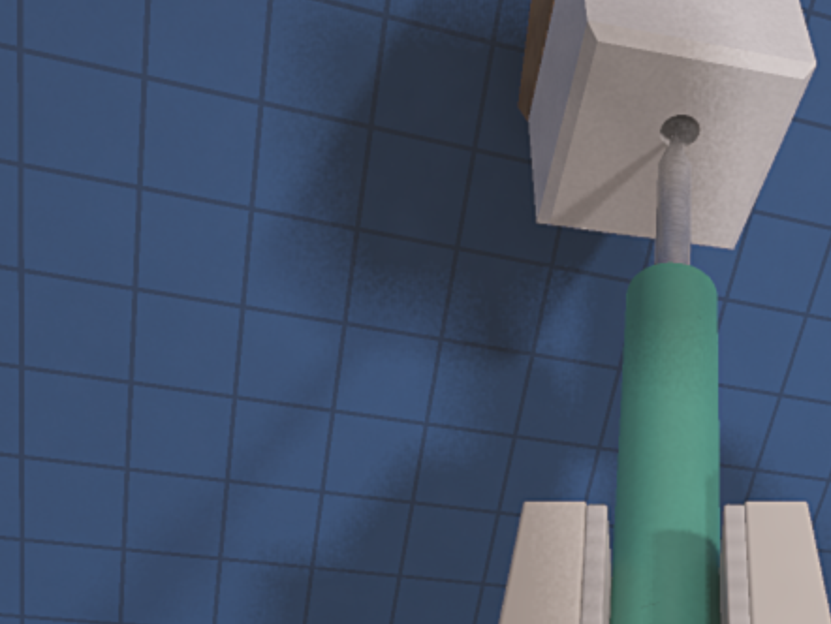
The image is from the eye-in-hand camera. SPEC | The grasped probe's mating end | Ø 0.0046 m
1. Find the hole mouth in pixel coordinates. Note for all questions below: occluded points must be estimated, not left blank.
x=679, y=131

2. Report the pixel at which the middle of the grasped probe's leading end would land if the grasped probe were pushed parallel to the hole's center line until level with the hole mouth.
x=675, y=135

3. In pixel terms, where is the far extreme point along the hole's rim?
x=682, y=147

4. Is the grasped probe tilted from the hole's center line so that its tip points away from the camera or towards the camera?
Away

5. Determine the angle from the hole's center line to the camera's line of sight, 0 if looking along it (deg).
40°

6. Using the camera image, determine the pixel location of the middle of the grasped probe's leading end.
x=675, y=136

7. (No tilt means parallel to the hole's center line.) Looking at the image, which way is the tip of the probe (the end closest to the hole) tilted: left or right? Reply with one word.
right

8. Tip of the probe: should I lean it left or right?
Left.

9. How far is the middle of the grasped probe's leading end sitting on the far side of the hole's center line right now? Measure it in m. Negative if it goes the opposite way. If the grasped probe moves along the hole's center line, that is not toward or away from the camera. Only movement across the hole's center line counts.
0.0005

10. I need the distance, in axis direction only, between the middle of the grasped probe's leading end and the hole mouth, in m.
0.0002 m
